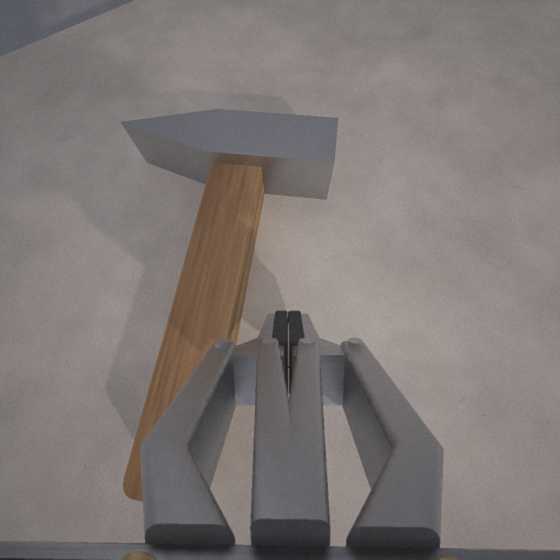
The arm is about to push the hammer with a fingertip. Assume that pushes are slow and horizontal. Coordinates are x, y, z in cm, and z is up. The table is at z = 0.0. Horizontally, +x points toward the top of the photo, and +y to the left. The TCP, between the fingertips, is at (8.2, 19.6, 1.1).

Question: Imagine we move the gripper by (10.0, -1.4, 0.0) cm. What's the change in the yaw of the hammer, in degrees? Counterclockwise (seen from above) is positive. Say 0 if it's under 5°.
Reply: 25

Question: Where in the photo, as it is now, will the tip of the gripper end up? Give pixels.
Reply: (309, 158)

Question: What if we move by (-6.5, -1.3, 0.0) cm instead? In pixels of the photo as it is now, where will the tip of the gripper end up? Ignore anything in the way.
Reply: (323, 503)

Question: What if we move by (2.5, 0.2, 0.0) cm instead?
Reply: (284, 280)

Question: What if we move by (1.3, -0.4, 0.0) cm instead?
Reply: (297, 303)
